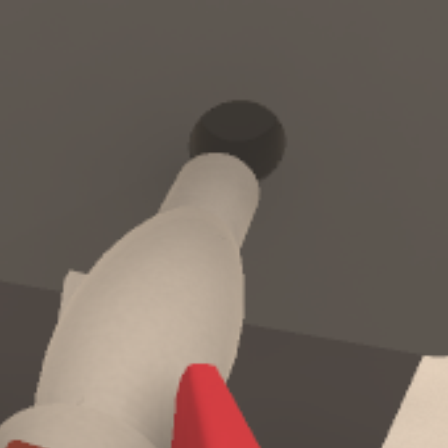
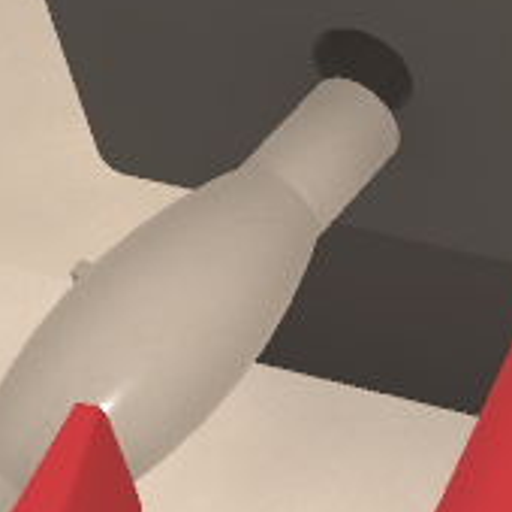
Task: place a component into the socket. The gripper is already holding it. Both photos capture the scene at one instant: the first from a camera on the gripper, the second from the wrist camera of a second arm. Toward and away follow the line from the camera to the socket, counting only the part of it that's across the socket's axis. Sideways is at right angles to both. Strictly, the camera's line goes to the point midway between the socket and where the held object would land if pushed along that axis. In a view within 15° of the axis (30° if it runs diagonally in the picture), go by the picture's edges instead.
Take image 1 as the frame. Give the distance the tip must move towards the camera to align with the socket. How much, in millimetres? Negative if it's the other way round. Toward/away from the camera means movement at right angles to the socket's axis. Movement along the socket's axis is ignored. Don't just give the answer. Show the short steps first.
Image 1: tip at [217, 191], socket at [236, 145]
Image 2: tip at [359, 115], socket at [362, 70]
Let g be the gap along the axis, d the offset away from image 1's camera, and s the offset to the right in image 1
s ≈ -1.9 mm
In image 1 it looks 5.5 mm out along the axis: 0.44 g + 0.9 d + 0.01 s = 5.5
In image 2 it looks 4.2 mm out along the axis: 0.78 g + 0.47 d - 0.41 s = 4.2
Solving: g = 1.0 mm, d = 5.7 mm
So: 5.7
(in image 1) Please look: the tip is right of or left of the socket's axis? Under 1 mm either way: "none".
left
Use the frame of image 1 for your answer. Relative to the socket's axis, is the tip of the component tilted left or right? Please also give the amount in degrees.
right, 9 degrees
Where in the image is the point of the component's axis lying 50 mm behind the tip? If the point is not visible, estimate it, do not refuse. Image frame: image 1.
[105, 428]
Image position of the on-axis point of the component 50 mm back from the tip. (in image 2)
[50, 449]
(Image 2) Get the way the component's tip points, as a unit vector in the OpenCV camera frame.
[0.47, -0.64, 0.61]
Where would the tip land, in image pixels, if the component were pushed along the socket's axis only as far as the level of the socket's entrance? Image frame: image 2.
[363, 109]
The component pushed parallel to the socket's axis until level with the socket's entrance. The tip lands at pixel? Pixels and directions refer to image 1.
[217, 187]
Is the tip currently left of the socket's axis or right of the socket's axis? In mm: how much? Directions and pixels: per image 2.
right, 2.3 mm
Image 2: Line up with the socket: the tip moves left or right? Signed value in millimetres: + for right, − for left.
-2.3
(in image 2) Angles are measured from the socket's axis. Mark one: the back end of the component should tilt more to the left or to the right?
right
